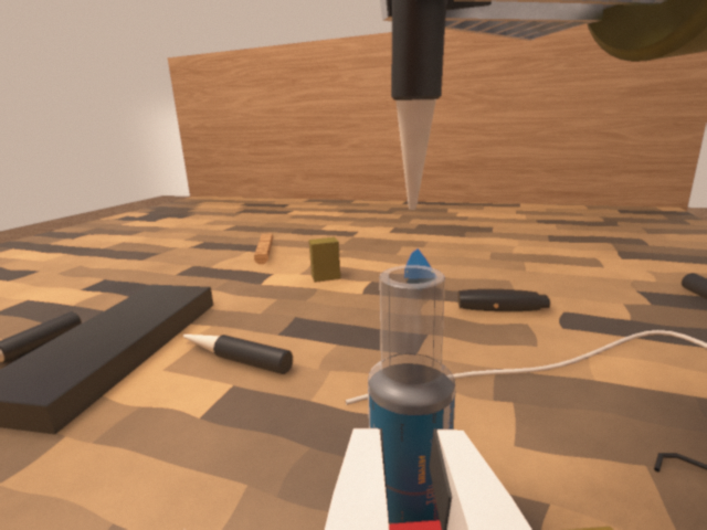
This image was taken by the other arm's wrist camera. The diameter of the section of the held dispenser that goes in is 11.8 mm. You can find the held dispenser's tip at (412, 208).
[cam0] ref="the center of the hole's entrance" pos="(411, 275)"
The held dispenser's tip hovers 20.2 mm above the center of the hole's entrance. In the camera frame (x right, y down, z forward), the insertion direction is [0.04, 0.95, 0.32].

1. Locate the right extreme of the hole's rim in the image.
(435, 275)

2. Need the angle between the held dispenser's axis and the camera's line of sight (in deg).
76°

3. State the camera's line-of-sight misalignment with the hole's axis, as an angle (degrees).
70°

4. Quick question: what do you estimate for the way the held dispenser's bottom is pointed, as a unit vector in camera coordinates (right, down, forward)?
[0.02, 0.93, 0.37]

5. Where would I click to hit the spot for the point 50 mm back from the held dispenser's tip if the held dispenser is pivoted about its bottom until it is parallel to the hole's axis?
(413, 36)

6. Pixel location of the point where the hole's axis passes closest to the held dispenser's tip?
(412, 213)

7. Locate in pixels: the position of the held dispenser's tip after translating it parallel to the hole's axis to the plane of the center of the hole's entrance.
(411, 267)

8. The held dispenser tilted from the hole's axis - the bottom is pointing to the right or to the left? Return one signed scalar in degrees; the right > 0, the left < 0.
-1

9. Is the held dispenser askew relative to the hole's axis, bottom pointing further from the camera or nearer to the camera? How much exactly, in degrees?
further, 3°

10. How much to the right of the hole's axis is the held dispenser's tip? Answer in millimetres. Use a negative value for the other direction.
0

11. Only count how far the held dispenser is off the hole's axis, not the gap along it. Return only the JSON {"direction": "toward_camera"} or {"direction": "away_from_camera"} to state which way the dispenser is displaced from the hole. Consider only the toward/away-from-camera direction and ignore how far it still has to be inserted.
{"direction": "away_from_camera"}

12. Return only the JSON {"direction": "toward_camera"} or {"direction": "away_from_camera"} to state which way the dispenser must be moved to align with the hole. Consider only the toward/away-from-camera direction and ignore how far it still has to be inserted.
{"direction": "toward_camera"}
